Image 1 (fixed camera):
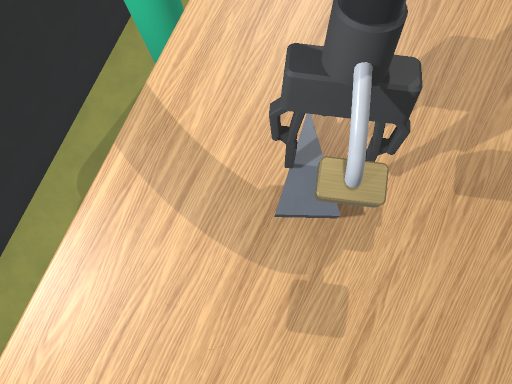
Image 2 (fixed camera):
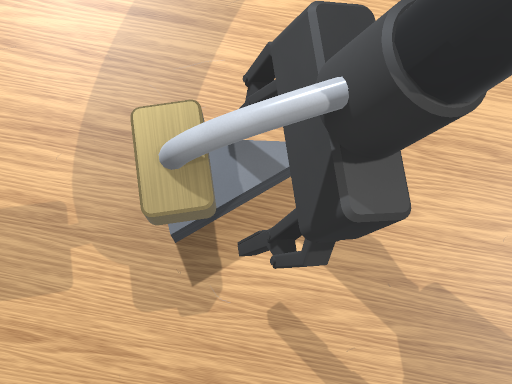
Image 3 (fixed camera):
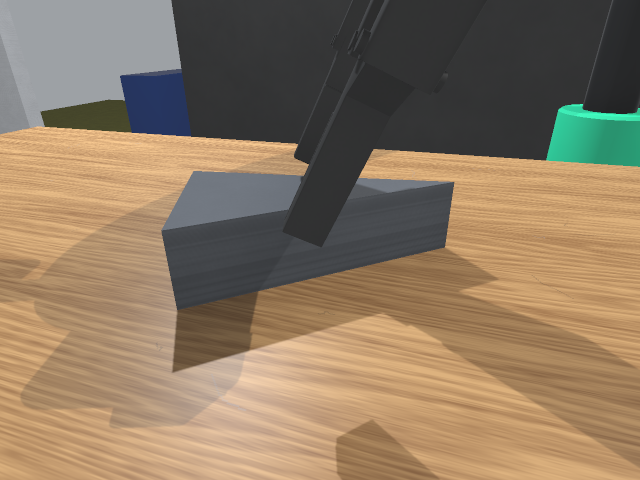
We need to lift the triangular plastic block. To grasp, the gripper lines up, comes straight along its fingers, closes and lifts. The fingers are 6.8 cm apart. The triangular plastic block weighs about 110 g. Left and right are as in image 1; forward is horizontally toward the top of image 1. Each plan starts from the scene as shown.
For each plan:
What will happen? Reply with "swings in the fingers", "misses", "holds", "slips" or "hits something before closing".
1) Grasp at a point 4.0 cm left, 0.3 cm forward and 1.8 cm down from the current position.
hits something before closing
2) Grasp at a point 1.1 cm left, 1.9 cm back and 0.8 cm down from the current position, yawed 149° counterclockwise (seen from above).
hits something before closing
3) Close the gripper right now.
misses
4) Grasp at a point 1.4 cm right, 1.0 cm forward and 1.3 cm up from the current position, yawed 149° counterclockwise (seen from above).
misses
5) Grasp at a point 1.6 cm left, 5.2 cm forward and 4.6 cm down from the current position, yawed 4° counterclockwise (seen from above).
hits something before closing
